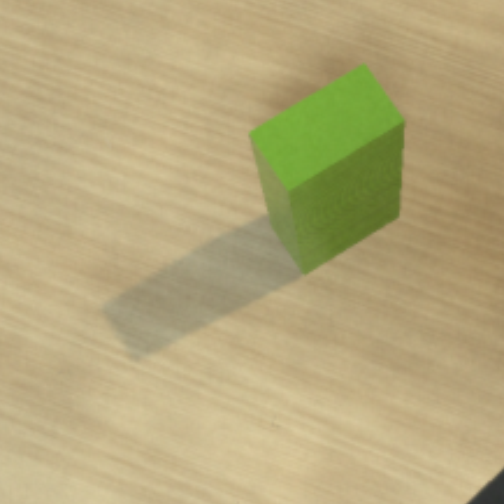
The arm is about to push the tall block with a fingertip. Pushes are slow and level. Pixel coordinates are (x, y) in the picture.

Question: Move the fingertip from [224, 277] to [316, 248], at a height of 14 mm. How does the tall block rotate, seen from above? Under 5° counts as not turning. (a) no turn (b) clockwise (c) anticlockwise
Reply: c
